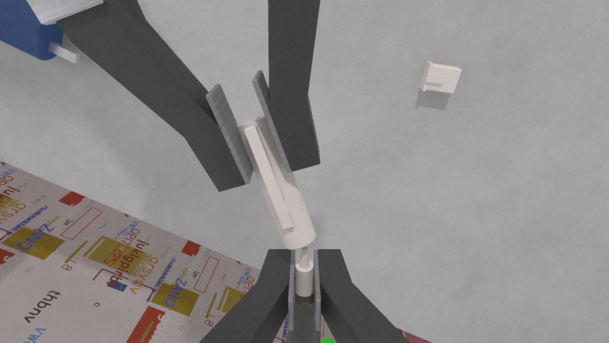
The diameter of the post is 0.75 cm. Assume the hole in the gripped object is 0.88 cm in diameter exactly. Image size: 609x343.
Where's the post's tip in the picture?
(304, 248)
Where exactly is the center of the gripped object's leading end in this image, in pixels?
(300, 240)
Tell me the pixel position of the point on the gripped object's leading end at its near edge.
(299, 249)
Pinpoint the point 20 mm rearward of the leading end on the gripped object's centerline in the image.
(280, 190)
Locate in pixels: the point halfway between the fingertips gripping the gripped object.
(270, 169)
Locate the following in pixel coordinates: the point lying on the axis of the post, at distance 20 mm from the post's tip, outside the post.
(304, 201)
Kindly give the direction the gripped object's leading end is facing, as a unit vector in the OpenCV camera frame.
[0.33, 0.91, 0.26]
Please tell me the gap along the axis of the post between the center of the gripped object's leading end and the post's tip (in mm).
3.4
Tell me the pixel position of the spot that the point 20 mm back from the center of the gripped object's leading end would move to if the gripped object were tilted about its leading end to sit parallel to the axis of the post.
(299, 192)
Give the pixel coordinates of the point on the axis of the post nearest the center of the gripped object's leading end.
(304, 240)
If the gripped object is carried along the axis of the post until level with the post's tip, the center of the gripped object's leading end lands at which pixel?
(300, 247)
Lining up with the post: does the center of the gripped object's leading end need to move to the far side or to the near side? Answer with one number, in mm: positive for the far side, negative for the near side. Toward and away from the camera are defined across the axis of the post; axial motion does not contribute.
0.0
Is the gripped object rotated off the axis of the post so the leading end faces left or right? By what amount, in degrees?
19.0° right
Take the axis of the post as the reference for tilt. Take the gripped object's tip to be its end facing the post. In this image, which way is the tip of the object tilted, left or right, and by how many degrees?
Right, 19.0 degrees
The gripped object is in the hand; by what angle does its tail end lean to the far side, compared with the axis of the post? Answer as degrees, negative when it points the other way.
12.6
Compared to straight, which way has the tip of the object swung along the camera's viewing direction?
Toward the camera
